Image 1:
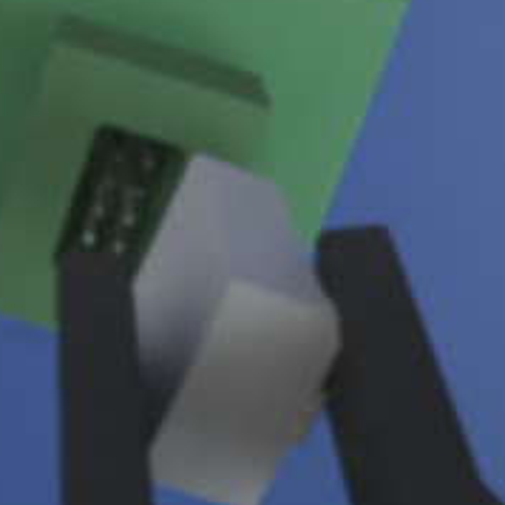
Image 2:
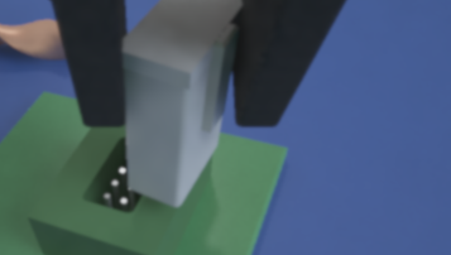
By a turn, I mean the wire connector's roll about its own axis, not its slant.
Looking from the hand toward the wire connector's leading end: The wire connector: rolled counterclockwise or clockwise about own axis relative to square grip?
Clockwise
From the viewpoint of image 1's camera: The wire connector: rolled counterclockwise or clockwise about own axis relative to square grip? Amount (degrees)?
28° clockwise
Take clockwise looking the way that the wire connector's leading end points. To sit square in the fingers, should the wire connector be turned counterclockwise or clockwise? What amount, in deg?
28° counterclockwise
